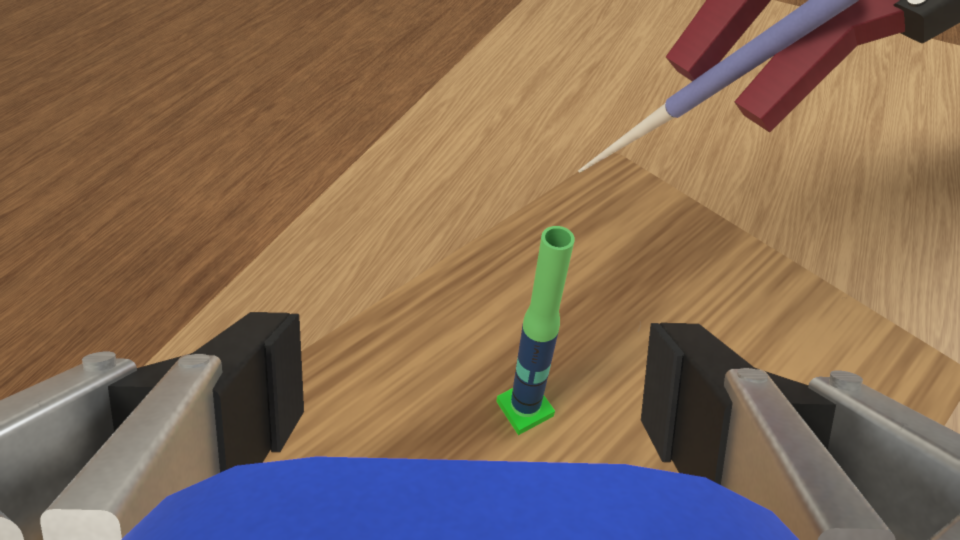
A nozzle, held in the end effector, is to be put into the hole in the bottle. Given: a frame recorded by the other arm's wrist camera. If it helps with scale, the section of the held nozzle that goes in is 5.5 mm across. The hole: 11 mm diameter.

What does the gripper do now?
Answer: Swing the nozzle's upper end 32° left and 13° to the far side, pivoting on its tip. Shift the nozzle 3.1 mm left and 3.4 mm to the near side. Then slide it straight in.
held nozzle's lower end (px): [579, 171]
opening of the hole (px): [558, 237]
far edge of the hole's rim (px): [559, 228]
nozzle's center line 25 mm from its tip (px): [624, 140]
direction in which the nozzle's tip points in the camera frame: [-0.50, 0.29, 0.81]
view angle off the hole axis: 44°
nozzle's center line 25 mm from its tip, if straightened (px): [590, 116]
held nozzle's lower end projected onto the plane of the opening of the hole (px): [566, 233]
